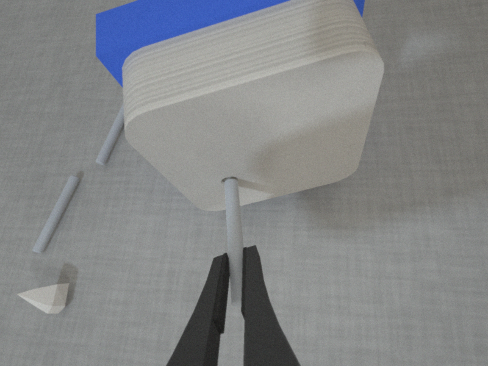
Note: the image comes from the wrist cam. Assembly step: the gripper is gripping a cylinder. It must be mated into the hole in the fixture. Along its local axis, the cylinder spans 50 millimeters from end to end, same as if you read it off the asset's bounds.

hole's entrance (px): (229, 180)
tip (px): (231, 182)
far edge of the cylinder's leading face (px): (231, 185)
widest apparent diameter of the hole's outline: 14 px
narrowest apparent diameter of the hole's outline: 6 px
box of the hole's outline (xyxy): [222, 177, 236, 183]
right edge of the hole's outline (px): (236, 179)
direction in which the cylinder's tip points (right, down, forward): [-0.08, -0.80, 0.59]
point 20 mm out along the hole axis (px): (237, 226)
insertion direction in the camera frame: [-0.18, -0.89, 0.41]
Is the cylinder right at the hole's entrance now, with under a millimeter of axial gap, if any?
yes
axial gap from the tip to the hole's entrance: 1 mm
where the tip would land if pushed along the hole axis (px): (230, 180)
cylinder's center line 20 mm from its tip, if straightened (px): (239, 227)
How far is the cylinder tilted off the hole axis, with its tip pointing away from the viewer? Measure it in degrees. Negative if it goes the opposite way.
12
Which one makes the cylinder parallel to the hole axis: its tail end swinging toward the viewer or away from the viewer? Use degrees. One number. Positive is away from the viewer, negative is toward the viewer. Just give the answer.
12
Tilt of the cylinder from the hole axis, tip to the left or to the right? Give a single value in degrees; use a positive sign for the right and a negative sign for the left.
5
